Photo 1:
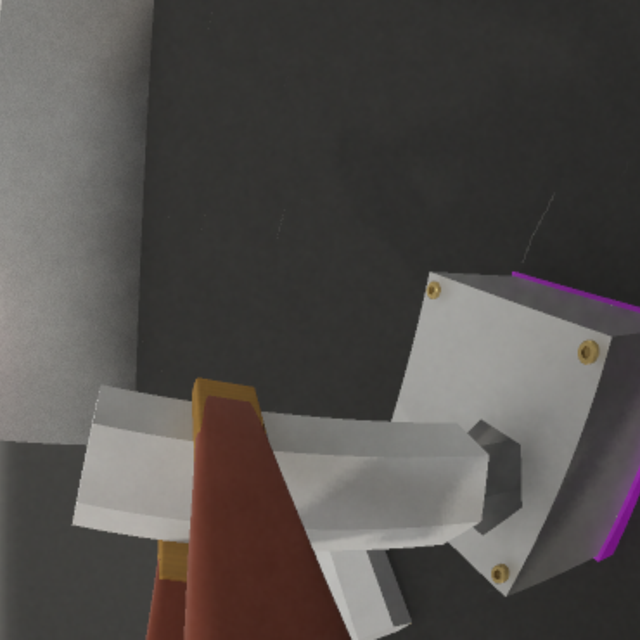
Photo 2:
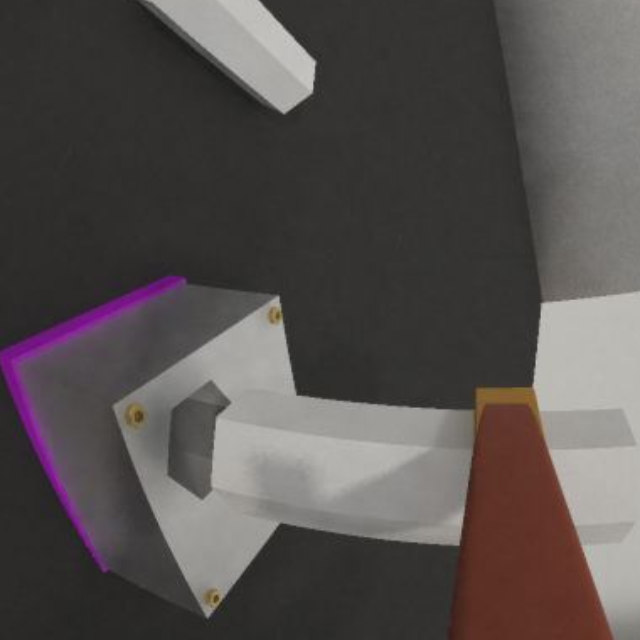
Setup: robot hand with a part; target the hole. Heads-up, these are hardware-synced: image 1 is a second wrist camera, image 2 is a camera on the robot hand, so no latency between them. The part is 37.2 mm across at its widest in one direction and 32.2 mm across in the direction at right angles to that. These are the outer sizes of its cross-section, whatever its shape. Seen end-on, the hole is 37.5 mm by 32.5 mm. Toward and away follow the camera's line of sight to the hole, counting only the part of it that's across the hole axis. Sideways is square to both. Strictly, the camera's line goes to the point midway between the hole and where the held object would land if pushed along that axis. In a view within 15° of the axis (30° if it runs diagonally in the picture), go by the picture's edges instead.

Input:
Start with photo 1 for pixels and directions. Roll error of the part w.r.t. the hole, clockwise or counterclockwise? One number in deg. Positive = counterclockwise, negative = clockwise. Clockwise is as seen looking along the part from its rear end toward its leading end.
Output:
-4
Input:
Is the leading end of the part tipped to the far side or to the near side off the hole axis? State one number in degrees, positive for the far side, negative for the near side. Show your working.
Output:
Leading end at (451, 484)
50 mm back along its center line: (290, 483)
If it were straight, that would be at (295, 504)
The difference has a component of 5.9 px to the far side
At about 1.7 px/mm, that's 5.9 / 1.7 = 3.5 mm
Its rear end leans asin(3.5 / 50) = 4° that way, so its leading end points to the near side
Answer: -4
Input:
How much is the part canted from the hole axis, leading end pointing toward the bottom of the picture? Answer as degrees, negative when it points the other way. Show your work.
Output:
Leading end at (451, 484)
50 mm back along its center line: (290, 483)
If it were straight, that would be at (295, 504)
The difference has a component of 21.6 px toward the top of the picture
At about 3.71 px/mm, that's 21.6 / 3.71 = 5.8 mm
Its rear end leans asin(5.8 / 50) = 7° that way, so its leading end points toward the bottom of the picture
Answer: +7
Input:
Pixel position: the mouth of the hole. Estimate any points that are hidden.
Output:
(482, 477)
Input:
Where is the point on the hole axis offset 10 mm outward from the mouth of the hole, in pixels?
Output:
(458, 483)
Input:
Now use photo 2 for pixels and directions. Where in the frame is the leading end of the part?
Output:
(241, 450)
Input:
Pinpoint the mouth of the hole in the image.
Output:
(205, 440)
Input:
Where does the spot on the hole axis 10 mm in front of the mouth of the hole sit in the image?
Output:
(232, 448)
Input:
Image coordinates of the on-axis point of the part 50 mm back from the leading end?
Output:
(419, 476)
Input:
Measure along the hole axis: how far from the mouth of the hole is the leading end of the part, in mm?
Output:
12.8 mm
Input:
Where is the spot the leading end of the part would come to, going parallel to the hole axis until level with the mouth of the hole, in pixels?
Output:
(205, 440)
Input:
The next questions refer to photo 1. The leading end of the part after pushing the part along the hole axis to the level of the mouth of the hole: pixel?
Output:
(482, 477)
